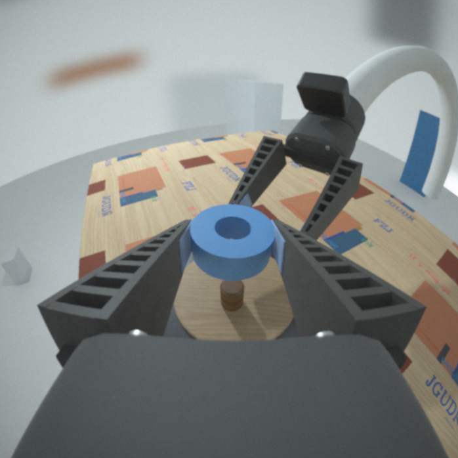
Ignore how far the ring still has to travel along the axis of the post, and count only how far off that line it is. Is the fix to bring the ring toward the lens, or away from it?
Away from the lens, 6 mm.

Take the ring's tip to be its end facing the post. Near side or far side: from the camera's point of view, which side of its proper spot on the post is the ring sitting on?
Near side

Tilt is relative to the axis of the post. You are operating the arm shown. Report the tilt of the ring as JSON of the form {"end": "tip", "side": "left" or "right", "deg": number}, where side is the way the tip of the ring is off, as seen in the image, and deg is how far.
{"end": "tip", "side": "left", "deg": 3}

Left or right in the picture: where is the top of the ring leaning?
Right
